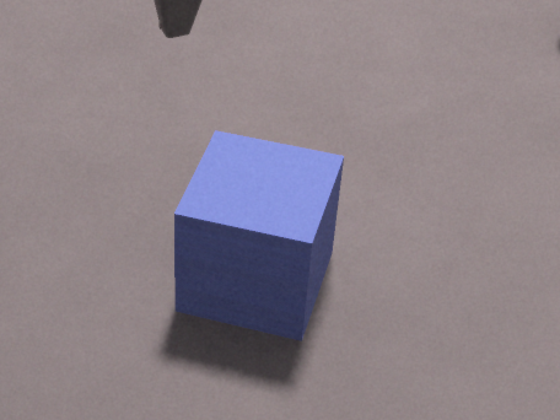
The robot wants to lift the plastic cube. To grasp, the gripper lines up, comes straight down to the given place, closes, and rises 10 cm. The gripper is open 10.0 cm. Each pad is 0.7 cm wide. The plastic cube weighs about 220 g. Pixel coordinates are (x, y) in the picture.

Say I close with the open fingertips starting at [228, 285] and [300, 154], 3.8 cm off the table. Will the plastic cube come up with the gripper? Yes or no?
Yes
